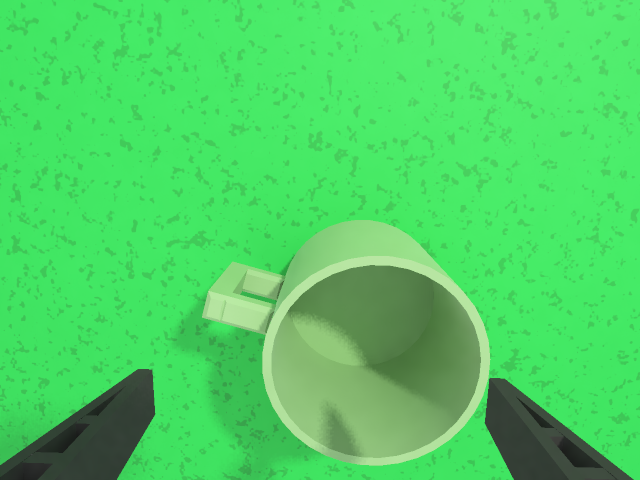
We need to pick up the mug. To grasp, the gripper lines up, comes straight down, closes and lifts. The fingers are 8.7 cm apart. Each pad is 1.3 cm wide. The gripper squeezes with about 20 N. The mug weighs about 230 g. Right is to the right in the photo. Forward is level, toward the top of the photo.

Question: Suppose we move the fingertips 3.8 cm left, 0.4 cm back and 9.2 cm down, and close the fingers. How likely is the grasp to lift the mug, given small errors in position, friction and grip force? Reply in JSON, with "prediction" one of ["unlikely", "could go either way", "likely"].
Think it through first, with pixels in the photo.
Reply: Open fingertips: (149, 293) and (335, 297)
Their height above the table: 4.1 cm
Way in: clear.
The fingers overlap it by 4.0 cm from their tips.
Width at the pads: 3.5 cm
Once gripped, the pads press on it about 5° from head-on.
Weight: about 230 g
Center of mass: (354, 316), 4.7 cm horizontally from the middle of where it's gripped
The pads can hold that.
Answer: {"prediction": "likely"}
